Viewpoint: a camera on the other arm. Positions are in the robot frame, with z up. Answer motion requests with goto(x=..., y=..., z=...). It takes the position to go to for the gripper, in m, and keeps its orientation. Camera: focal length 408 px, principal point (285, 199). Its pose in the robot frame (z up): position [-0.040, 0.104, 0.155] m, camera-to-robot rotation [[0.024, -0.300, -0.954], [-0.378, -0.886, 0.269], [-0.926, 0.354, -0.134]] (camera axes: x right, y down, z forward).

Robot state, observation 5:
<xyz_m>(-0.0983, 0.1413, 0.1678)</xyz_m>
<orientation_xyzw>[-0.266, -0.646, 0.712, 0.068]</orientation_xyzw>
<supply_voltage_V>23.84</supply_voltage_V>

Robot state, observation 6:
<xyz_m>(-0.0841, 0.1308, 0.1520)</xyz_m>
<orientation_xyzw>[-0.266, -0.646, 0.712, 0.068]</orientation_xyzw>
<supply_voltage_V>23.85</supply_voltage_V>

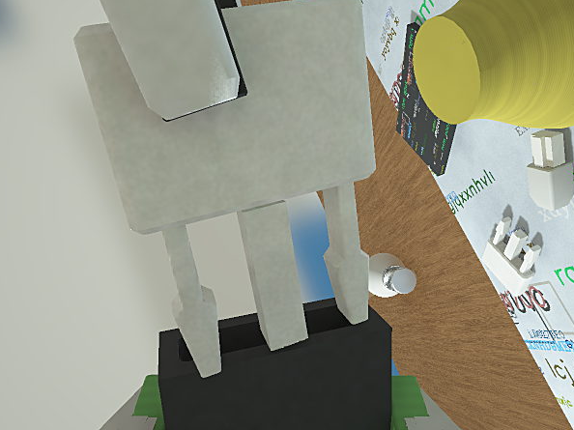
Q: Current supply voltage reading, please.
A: 23.85 V
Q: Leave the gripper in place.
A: goto(x=-0.0841, y=0.1308, z=0.1520)
